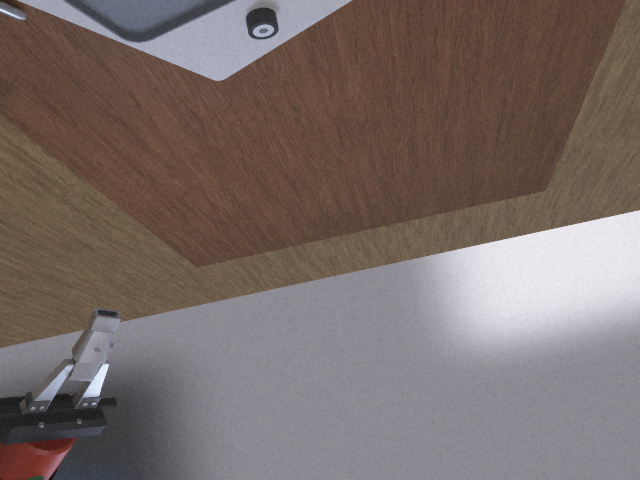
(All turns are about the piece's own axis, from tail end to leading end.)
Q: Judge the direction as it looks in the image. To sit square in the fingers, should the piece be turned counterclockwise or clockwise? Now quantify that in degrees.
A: counterclockwise, 9°
